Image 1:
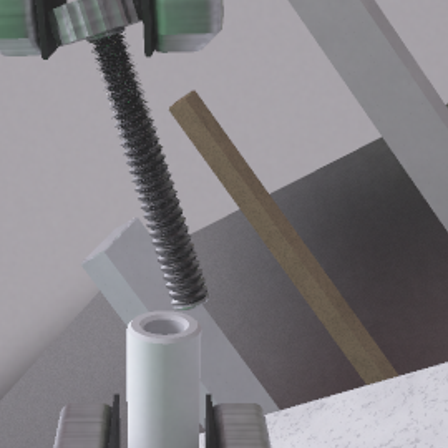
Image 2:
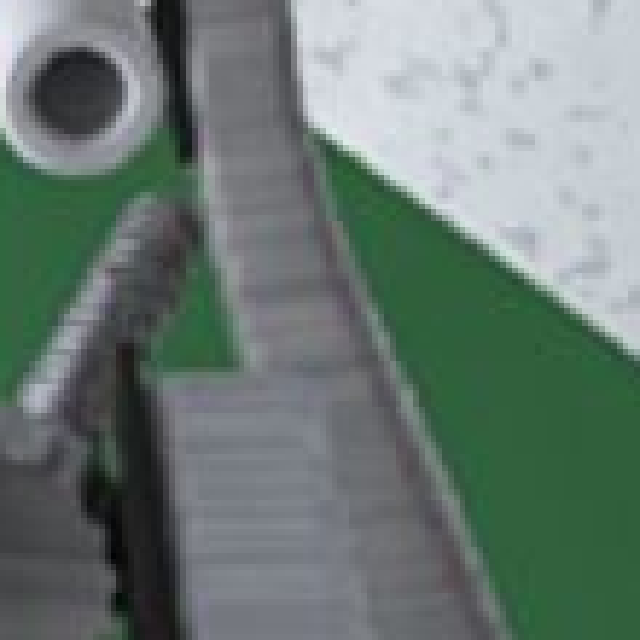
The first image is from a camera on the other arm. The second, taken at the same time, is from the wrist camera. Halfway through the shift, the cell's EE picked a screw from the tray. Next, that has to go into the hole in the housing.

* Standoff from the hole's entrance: 4.6 mm

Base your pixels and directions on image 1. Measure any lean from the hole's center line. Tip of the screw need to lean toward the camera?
No
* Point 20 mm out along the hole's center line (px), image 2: (125, 276)
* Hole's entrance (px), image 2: (81, 96)
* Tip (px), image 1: (191, 302)

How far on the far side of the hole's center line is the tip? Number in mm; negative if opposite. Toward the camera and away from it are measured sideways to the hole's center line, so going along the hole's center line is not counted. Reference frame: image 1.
-5.1

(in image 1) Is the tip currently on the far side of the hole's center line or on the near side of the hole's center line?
Near side
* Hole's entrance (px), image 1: (164, 324)
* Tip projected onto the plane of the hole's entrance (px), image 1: (191, 345)
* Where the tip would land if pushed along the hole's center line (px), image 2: (152, 194)
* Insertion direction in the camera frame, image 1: [-0.01, 0.98, 0.20]
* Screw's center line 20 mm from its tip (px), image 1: (130, 112)
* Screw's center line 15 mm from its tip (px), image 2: (88, 374)

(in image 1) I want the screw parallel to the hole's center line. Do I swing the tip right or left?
Left

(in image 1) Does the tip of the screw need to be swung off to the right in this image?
No.
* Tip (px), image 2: (163, 234)
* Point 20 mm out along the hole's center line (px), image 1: (166, 141)
